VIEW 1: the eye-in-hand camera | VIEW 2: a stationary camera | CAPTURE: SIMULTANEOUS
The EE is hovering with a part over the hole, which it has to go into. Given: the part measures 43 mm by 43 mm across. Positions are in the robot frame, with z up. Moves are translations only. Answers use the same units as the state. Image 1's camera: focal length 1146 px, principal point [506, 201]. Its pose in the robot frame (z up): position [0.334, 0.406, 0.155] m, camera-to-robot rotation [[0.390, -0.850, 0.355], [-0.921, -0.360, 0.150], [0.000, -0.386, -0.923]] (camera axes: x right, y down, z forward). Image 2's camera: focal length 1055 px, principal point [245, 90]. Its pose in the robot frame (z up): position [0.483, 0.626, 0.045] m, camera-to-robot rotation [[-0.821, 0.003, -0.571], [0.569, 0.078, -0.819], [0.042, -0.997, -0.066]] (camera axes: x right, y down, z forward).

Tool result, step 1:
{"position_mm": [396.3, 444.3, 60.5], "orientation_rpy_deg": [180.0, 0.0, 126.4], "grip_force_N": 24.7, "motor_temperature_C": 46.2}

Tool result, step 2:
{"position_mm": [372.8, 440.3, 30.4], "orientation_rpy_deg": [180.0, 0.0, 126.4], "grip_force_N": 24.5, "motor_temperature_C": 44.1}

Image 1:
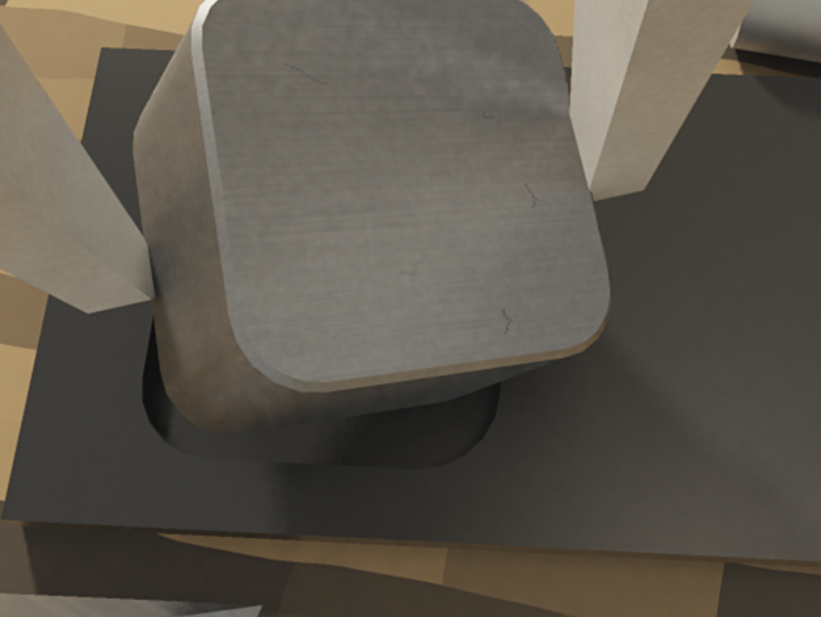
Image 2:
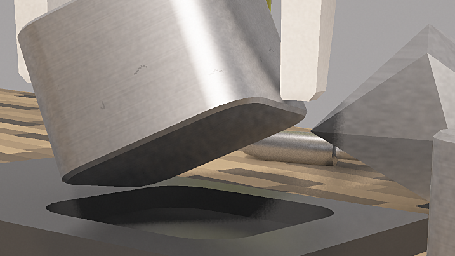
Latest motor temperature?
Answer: 44.1 C
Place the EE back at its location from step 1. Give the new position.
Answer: [396.3, 444.3, 60.5]
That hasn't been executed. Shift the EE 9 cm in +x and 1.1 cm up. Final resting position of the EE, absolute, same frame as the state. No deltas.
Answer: [462.8, 440.3, 41.4]
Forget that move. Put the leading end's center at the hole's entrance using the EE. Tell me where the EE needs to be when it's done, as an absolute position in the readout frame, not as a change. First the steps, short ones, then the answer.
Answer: Now at [372.8, 440.3, 30.4]
Move by [-1.2, -0.5, -12.3]
x: 372.8 - 1.2 = 371.6
y: 440.3 - 0.5 = 439.8
z: 30.4 - 12.3 = 18.1
=> [371.6, 439.8, 18.1]
